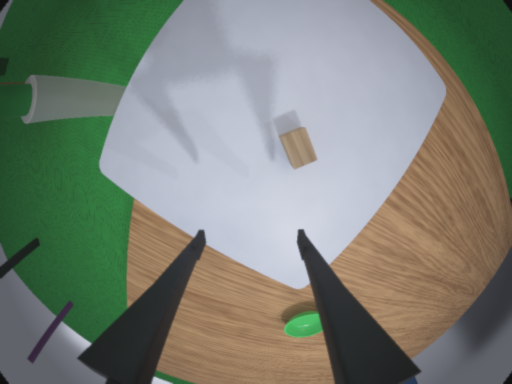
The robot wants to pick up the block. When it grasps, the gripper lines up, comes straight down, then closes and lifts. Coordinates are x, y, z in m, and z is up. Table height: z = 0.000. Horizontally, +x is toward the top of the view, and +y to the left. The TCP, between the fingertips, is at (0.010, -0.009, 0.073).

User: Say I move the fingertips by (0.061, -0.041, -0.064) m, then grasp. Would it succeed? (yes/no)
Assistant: yes
